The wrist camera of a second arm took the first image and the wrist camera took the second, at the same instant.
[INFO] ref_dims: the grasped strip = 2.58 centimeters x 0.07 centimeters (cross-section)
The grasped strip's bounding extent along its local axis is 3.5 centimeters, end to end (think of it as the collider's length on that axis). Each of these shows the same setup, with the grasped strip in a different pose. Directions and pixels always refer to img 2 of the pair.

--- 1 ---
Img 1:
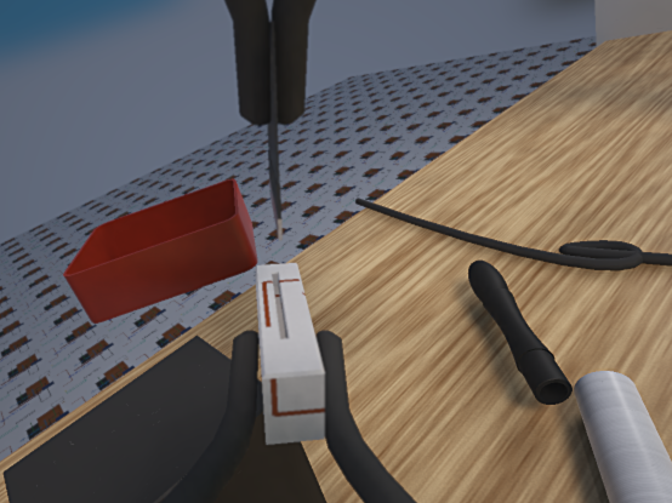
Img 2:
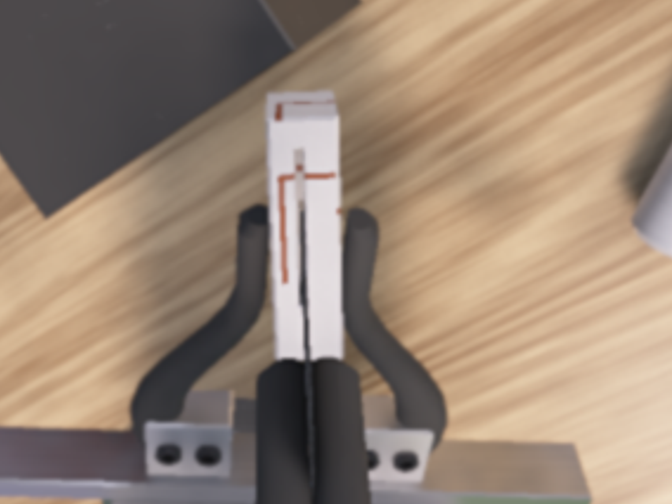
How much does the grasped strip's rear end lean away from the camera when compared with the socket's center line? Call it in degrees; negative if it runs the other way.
0
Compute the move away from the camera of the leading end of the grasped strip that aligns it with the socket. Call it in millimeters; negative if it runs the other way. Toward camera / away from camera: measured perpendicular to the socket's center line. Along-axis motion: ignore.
0.0
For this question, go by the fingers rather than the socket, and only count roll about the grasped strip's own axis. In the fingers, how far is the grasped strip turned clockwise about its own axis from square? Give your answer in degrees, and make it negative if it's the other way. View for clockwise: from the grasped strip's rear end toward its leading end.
0
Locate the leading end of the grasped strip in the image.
(303, 288)
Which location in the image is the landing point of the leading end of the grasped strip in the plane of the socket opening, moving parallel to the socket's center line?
(301, 229)
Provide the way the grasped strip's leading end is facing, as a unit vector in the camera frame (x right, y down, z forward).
[0.01, -0.31, 0.95]
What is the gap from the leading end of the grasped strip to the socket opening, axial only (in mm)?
20.6 mm

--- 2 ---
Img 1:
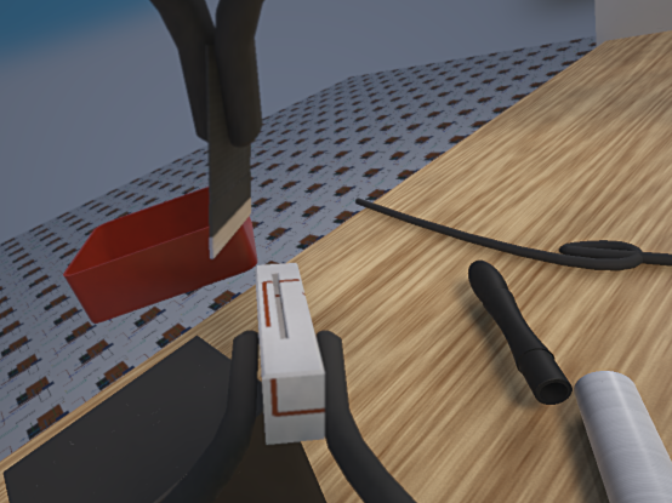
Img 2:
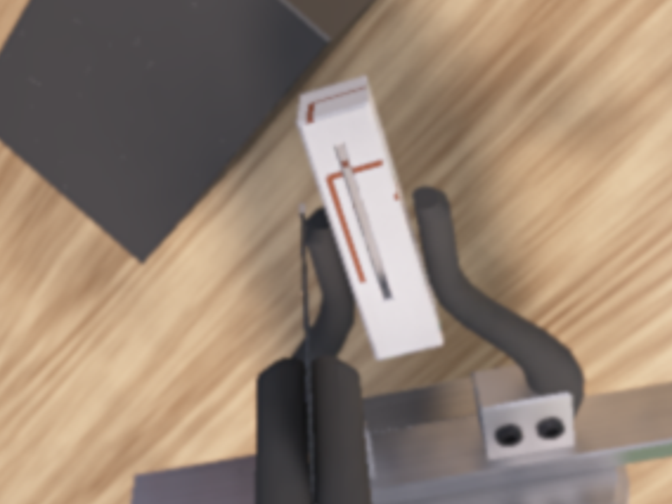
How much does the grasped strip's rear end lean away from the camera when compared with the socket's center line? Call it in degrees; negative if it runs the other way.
-3
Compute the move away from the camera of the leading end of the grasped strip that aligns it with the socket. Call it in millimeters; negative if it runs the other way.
-2.8
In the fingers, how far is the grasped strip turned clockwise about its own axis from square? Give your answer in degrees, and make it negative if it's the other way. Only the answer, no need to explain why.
0
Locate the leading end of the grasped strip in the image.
(304, 293)
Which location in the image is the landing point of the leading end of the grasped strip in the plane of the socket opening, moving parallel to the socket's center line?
(308, 240)
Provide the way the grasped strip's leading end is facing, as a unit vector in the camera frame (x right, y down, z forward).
[0.01, -0.28, 0.96]
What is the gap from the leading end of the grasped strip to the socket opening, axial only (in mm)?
17.0 mm

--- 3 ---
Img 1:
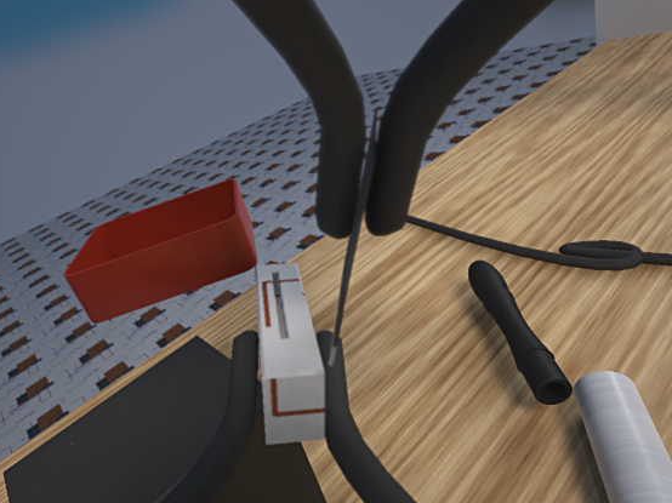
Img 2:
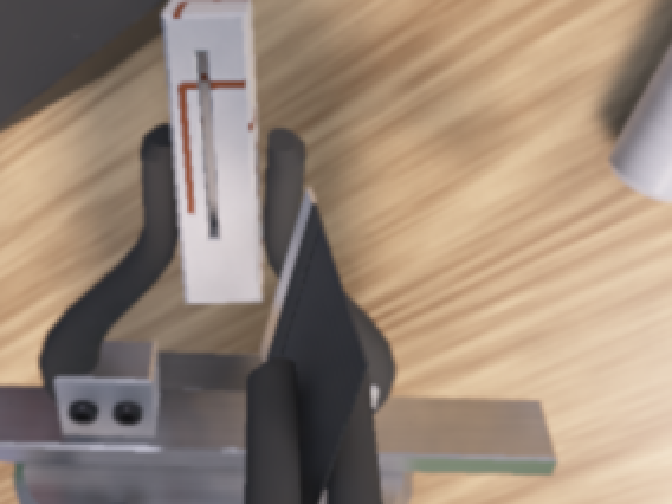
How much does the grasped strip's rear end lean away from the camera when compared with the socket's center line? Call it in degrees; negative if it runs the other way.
5
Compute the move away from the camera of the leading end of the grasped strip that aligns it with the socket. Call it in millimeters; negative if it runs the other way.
-14.3
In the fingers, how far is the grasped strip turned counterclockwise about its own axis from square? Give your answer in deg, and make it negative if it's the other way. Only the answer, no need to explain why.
-16
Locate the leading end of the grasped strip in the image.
(285, 271)
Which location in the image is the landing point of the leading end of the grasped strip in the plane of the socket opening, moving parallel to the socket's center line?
(285, 252)
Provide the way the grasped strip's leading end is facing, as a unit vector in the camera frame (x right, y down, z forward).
[-0.12, -0.44, 0.89]
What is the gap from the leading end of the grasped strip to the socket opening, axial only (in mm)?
5.9 mm

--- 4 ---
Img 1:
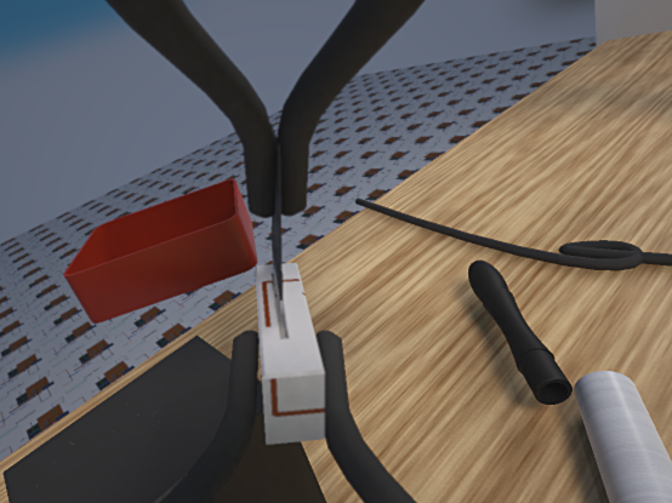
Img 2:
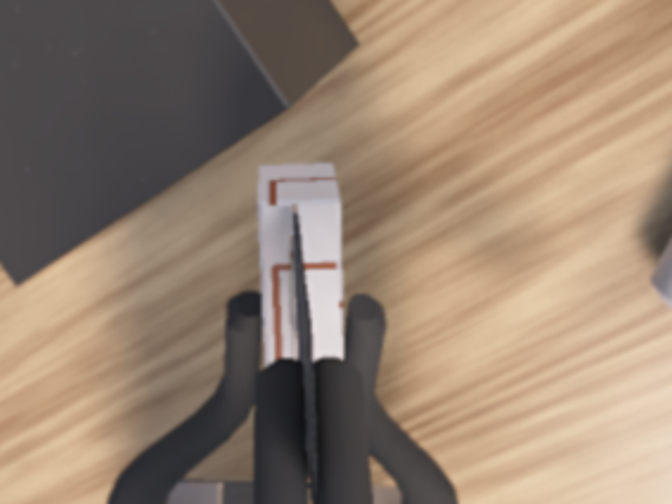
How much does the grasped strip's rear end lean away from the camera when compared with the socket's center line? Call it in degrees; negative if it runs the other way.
-1
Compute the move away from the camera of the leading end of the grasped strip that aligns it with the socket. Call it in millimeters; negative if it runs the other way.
5.3
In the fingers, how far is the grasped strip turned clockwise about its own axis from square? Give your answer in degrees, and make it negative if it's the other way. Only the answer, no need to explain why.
0
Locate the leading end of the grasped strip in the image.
(297, 293)
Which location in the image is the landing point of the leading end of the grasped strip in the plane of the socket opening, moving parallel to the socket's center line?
(297, 291)
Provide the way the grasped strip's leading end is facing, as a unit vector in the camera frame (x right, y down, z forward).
[-0.02, -0.28, 0.96]
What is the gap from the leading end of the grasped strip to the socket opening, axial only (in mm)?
0.6 mm

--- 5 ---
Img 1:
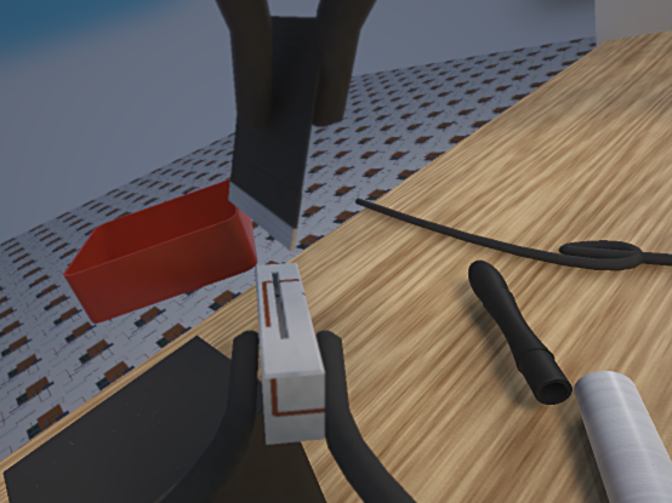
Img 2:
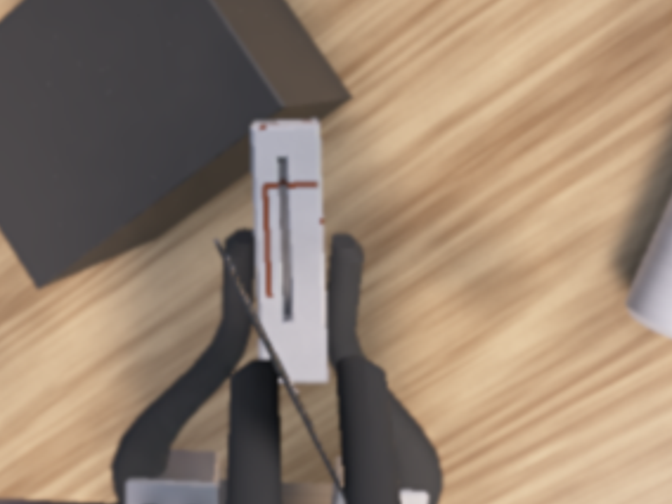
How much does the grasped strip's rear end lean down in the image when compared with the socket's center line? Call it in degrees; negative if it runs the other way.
-1
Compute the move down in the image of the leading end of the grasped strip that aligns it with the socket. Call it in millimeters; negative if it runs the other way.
-7.1
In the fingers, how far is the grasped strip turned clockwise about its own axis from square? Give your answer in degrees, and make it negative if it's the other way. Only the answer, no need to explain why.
-24
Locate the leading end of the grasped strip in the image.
(257, 321)
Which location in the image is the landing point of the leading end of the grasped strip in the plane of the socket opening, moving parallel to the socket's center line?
(262, 284)
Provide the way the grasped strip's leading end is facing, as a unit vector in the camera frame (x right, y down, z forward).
[-0.14, -0.08, 0.99]
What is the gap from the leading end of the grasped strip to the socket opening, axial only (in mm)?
21.8 mm

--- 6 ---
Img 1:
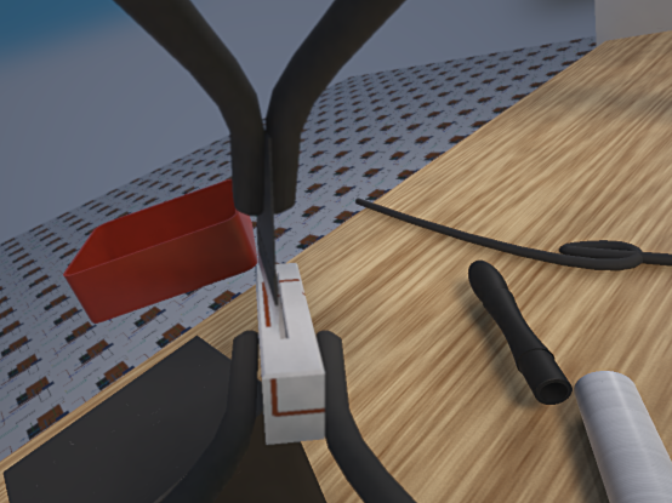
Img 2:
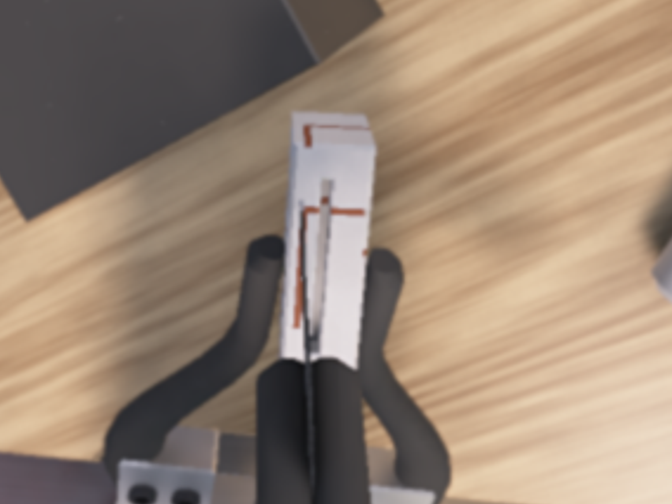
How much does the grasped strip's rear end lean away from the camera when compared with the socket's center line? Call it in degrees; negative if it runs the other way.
0
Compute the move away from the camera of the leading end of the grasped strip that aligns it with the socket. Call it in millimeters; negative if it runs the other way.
-0.8
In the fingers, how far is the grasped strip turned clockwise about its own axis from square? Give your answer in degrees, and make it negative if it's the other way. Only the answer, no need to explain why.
0
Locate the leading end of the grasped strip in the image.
(303, 288)
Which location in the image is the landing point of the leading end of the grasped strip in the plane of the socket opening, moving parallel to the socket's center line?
(303, 276)
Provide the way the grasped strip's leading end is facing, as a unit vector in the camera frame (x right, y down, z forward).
[0.01, -0.31, 0.95]
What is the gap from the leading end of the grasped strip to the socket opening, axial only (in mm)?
3.8 mm
